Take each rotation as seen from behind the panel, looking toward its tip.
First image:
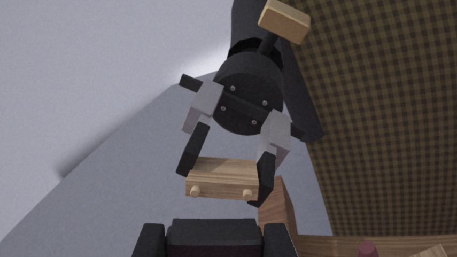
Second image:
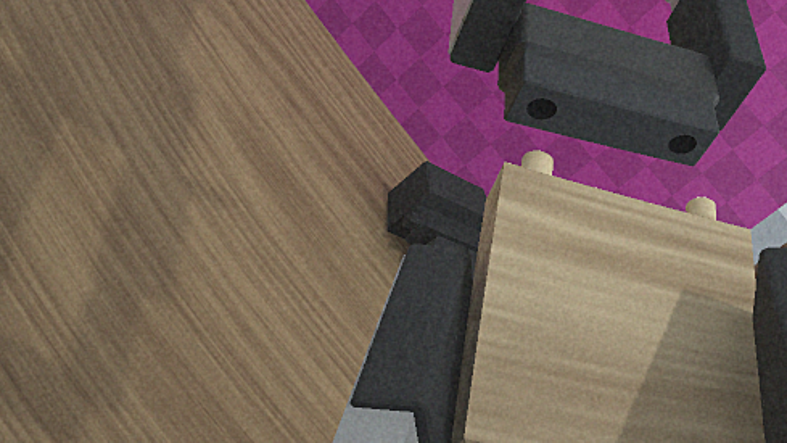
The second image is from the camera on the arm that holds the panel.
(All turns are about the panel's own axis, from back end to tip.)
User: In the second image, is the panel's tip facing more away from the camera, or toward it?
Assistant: Away
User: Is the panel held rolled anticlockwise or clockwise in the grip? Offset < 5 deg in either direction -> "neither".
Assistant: Clockwise
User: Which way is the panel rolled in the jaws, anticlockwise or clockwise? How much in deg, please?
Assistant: Clockwise, 22 deg
